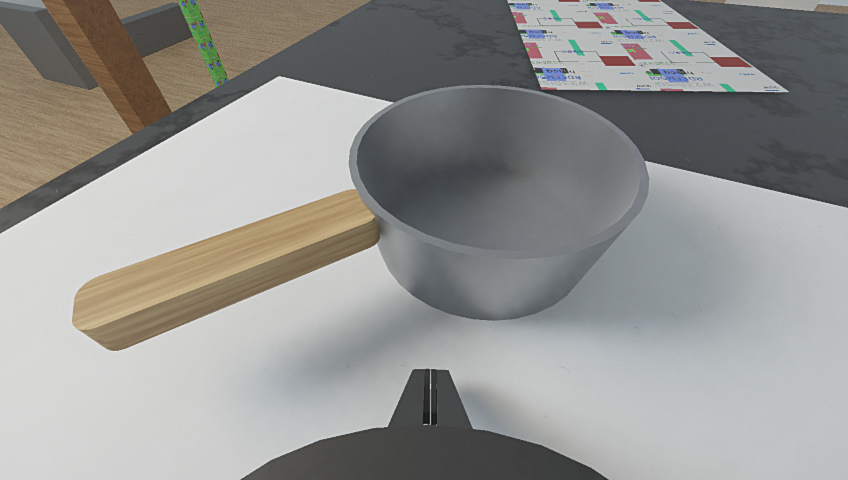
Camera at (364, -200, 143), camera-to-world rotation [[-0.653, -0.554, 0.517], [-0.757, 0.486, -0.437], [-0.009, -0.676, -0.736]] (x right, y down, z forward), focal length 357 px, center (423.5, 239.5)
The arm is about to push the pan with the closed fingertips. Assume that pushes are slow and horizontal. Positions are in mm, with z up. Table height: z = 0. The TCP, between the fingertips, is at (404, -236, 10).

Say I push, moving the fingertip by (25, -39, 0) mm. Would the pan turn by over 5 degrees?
No

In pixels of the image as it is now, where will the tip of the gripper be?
(457, 277)

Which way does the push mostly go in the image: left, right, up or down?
up

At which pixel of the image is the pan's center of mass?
(474, 207)
